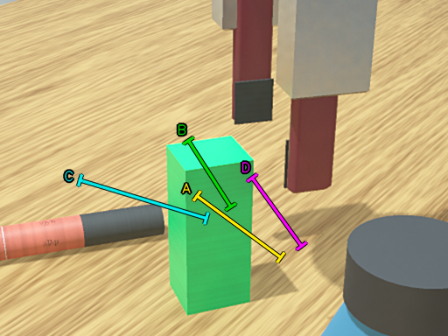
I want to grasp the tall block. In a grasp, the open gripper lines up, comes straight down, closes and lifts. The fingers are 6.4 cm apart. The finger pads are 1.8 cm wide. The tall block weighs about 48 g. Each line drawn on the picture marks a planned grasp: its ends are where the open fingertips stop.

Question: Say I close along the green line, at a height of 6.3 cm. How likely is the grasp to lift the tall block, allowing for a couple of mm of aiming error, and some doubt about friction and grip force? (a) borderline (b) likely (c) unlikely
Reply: b
